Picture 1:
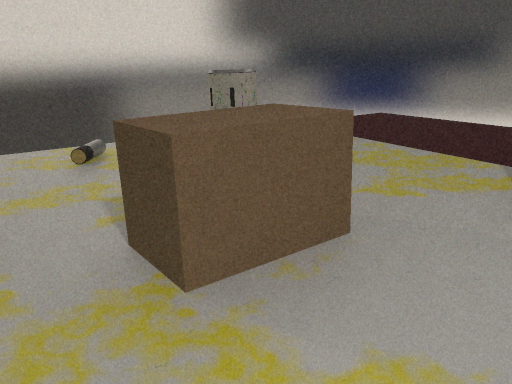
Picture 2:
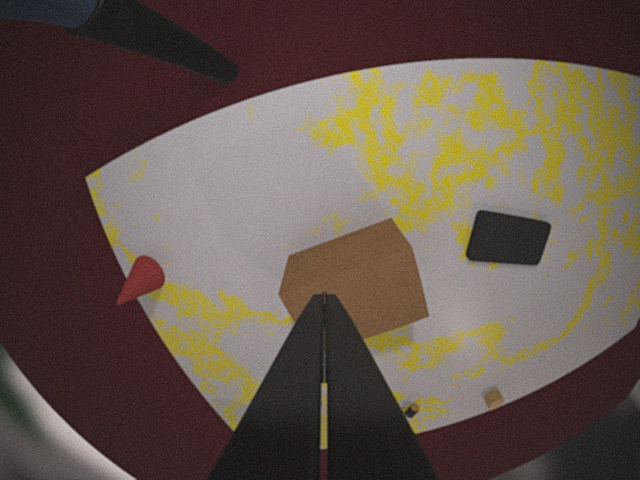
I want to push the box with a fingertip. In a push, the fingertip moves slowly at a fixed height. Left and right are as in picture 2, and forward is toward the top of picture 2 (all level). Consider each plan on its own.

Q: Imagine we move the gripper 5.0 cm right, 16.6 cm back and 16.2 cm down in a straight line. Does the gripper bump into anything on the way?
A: Yes

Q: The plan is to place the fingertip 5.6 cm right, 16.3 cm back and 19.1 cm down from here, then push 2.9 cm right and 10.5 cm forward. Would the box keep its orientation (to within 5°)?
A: No.

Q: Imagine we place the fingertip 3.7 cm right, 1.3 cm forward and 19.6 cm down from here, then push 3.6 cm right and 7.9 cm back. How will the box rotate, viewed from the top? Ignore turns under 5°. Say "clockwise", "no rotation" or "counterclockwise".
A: clockwise
